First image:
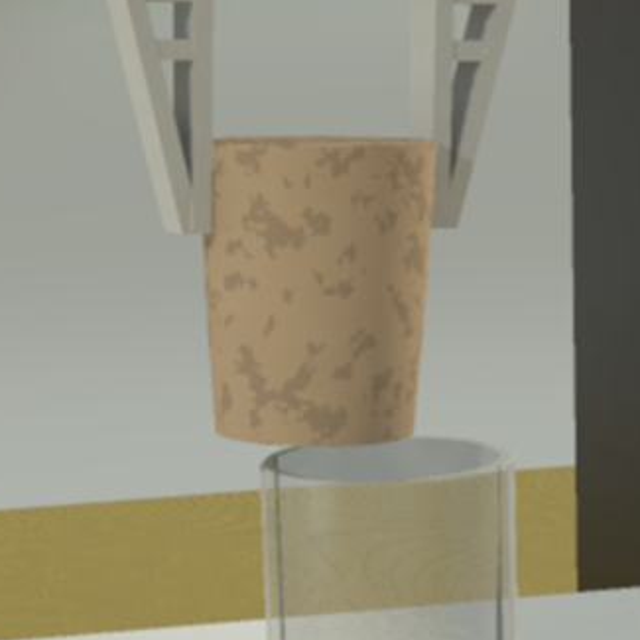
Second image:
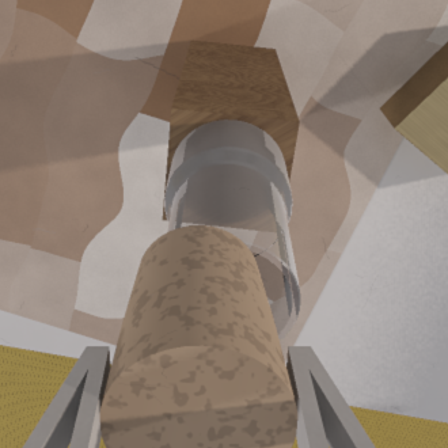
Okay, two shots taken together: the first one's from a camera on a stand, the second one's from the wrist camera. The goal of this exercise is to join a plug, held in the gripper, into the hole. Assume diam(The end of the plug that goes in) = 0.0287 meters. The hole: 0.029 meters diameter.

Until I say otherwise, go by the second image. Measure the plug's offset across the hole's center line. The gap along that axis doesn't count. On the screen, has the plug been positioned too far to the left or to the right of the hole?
It has been positioned too far to the left.
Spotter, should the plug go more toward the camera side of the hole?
No
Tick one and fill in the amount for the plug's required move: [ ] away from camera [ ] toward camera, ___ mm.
Away from camera, 8.3 mm
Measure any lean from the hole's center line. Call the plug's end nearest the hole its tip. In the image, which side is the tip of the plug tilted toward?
Left
